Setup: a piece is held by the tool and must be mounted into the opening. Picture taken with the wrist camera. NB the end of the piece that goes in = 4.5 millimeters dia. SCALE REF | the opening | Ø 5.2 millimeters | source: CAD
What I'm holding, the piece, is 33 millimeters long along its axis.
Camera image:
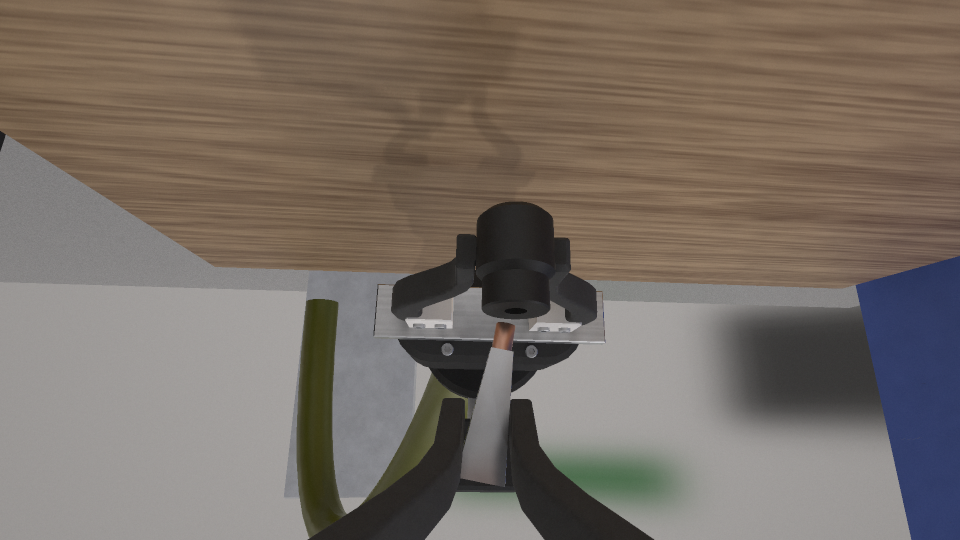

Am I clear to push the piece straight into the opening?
Not yet. Tilt the piece's back end 9.8° right, pivoting on its tip. Move the piece 2.3 mm right and 3.0 mm closer to the camera. Then push it straight in.

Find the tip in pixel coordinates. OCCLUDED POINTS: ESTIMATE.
(505, 324)

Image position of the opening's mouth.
(515, 311)

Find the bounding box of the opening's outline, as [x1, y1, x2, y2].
[504, 308, 527, 314]

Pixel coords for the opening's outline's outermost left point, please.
(504, 311)

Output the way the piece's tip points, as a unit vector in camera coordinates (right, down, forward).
[0.19, -0.92, 0.34]

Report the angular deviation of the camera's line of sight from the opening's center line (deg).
74.4

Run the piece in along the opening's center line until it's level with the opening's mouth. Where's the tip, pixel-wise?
(505, 314)
